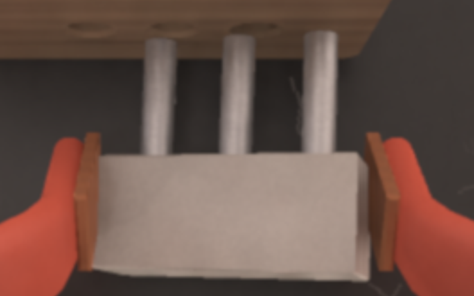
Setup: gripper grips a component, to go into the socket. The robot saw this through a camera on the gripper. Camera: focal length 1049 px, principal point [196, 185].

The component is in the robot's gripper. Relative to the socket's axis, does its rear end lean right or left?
Left
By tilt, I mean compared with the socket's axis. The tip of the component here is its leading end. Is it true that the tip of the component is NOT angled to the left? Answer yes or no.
yes
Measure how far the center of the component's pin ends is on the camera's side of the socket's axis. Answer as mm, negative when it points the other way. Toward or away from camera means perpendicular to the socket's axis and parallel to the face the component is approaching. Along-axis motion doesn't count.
-2.4
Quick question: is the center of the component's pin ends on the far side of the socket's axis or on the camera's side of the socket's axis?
Far side
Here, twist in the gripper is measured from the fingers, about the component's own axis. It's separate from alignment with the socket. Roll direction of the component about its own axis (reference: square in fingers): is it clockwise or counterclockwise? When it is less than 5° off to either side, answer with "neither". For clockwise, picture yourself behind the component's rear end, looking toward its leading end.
Counterclockwise
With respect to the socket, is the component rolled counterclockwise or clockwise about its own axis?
Counterclockwise
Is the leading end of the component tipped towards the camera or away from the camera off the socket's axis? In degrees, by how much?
1° away
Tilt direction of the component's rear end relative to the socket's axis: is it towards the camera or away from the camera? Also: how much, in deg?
1° towards
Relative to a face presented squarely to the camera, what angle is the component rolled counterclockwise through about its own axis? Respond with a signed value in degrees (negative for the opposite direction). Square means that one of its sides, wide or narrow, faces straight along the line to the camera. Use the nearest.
15
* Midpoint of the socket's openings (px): [172, 30]
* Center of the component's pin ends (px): [239, 39]
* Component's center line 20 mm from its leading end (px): [234, 174]
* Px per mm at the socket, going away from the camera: 2.0
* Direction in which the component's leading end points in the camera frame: [0.04, -0.99, 0.15]
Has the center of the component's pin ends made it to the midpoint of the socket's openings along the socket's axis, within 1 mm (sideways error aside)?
Yes
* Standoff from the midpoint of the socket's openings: 0.7 mm
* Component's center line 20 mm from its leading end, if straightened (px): [240, 175]
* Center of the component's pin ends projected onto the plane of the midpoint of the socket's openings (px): [239, 34]
